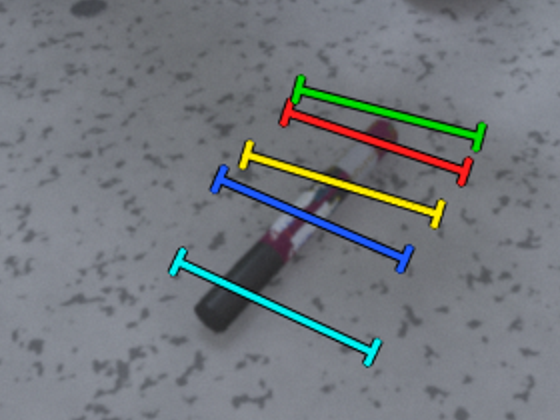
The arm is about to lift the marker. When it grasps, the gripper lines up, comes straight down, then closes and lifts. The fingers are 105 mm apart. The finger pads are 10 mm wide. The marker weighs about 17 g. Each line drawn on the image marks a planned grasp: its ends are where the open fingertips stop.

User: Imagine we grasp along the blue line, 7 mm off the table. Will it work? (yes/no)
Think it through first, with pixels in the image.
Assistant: Open fingertips: (219, 179) and (404, 259)
Way in: clear.
The fingers overlap it by 9 mm from their tips.
Width at the pads: 15 mm
Once gripped, the pads press on it head-on.
Weight: about 17 g
Center of mass: (306, 215), 0 mm horizontally from the middle of where it's gripped
The pads can hold that.
Answer: yes
